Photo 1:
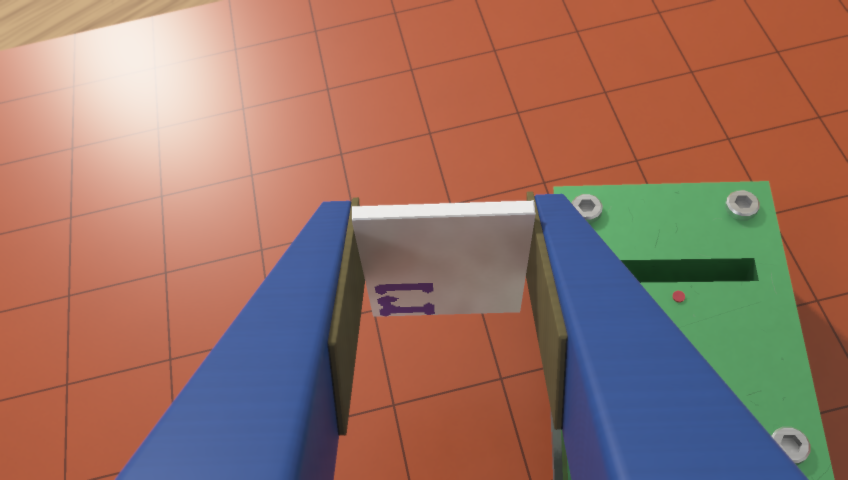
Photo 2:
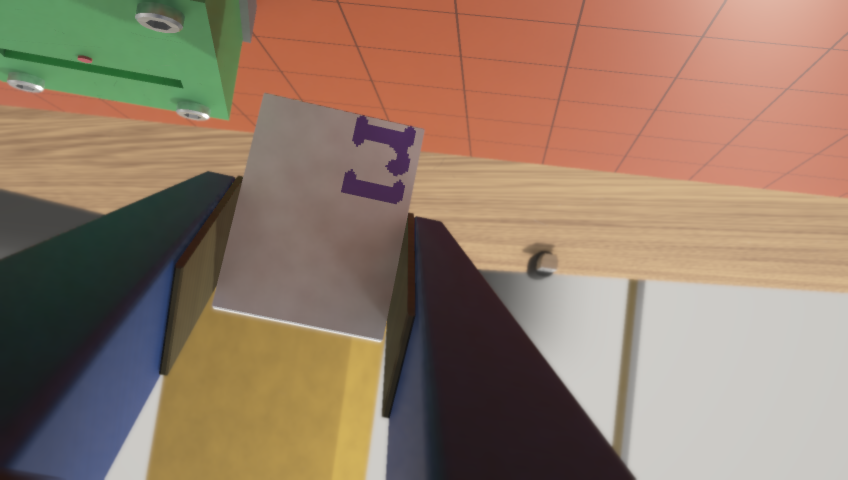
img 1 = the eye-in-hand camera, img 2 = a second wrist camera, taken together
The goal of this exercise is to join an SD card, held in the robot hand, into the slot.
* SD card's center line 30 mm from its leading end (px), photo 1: [443, 217]
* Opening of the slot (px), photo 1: [674, 270]
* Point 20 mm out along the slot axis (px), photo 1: [694, 201]
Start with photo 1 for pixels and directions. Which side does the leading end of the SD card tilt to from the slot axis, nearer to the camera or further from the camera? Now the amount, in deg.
Further, 3.6 degrees
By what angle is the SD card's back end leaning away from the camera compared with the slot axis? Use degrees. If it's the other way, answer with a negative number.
-3.6
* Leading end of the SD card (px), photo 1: [446, 309]
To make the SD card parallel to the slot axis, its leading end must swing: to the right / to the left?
Right
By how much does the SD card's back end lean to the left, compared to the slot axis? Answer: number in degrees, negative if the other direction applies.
-4.4
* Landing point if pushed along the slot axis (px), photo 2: [347, 99]
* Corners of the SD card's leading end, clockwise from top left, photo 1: [373, 305], [519, 301], [519, 312], [373, 317]
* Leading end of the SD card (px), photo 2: [345, 112]
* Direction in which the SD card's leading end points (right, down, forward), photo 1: [0.03, 0.48, 0.88]
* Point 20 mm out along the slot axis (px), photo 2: [67, 198]
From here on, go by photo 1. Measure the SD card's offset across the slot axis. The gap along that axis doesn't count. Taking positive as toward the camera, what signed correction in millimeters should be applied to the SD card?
-11.7 mm
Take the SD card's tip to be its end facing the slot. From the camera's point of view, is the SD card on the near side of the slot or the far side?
The near side.
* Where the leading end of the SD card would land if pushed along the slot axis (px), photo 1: [447, 314]
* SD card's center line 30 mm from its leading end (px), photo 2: [301, 311]
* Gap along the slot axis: 2.1 mm
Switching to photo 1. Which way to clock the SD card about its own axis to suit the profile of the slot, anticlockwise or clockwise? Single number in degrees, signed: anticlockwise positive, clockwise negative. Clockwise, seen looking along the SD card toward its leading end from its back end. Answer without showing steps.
-3.1
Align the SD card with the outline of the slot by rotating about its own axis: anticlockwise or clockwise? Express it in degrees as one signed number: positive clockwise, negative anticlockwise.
3.1
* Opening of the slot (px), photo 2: [92, 68]
